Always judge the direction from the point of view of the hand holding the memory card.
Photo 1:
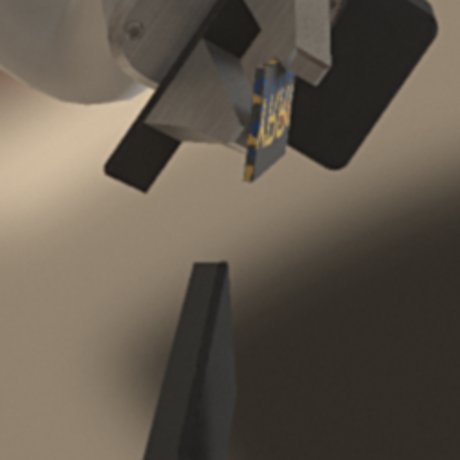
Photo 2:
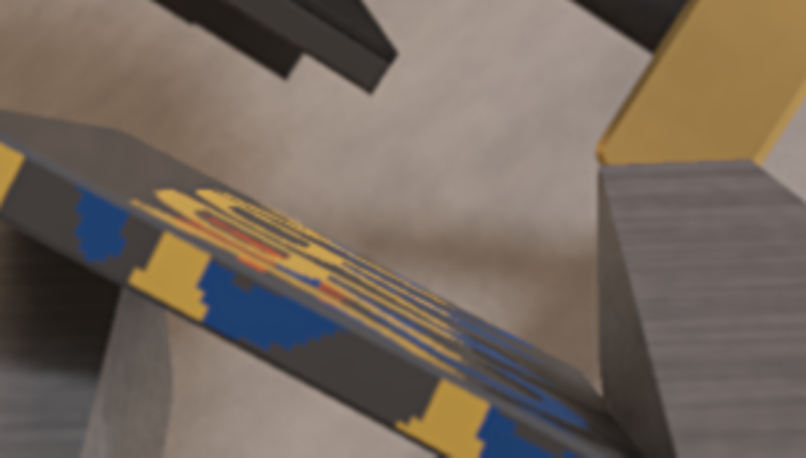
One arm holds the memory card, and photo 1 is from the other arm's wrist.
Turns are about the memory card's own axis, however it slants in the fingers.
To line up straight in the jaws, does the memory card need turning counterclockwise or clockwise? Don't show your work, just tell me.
counterclockwise
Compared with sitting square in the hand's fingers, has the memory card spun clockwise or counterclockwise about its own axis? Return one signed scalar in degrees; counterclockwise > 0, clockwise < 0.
-29
